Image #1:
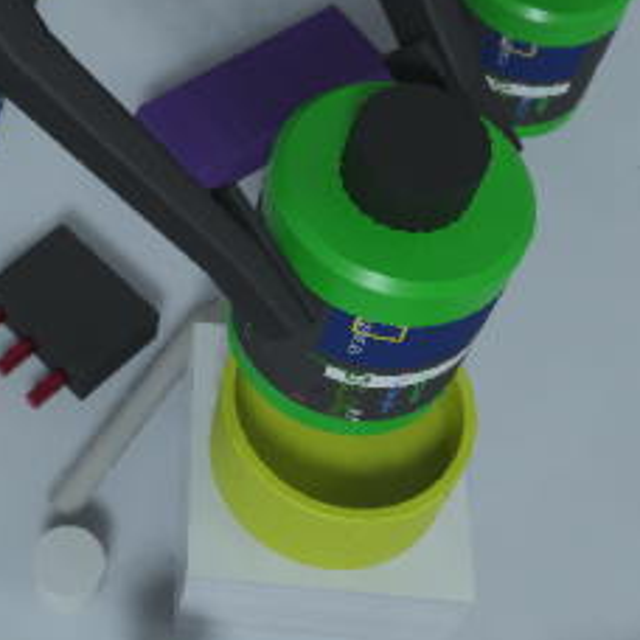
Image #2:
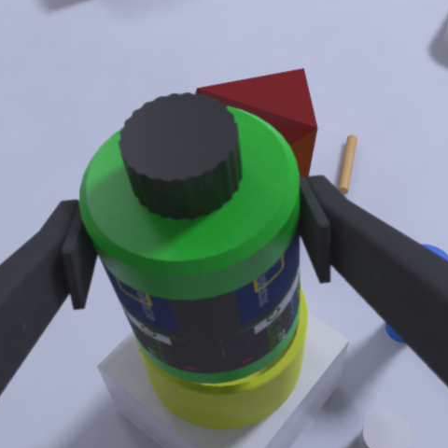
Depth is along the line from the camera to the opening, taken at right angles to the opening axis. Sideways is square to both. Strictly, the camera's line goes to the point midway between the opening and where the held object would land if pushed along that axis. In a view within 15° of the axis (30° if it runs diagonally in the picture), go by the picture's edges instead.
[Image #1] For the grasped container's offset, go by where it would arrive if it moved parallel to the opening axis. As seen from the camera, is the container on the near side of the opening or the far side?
far
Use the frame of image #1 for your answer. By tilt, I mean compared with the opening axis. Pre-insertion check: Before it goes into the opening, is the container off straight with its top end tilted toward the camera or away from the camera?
Its top end is tilted 3° away from the camera.
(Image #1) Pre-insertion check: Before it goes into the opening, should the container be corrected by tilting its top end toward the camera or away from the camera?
Its top end should be tilted 3° toward the camera.
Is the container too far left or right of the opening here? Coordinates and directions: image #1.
left
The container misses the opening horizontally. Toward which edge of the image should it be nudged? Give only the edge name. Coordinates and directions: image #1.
right
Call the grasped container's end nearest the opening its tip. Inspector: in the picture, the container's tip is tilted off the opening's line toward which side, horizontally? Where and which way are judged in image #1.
Left
